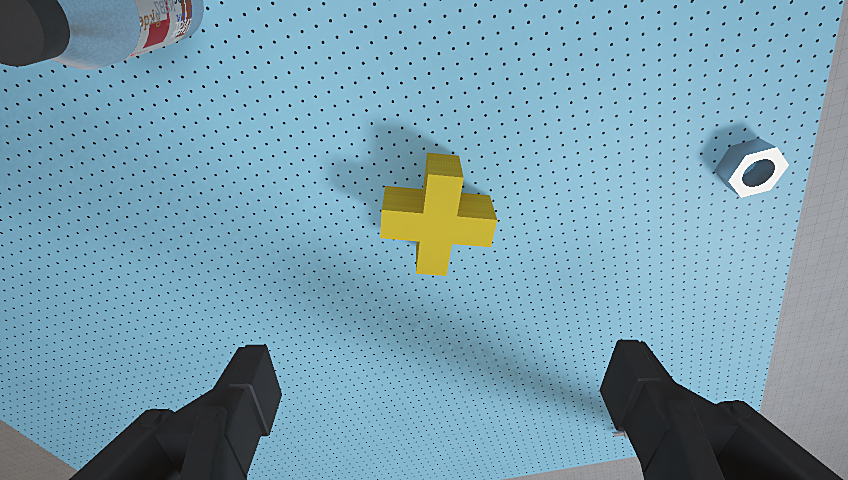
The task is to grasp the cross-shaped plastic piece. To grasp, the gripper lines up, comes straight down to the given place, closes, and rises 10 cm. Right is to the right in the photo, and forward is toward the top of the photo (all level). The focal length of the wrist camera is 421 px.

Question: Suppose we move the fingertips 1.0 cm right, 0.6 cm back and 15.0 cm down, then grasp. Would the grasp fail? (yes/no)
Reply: no
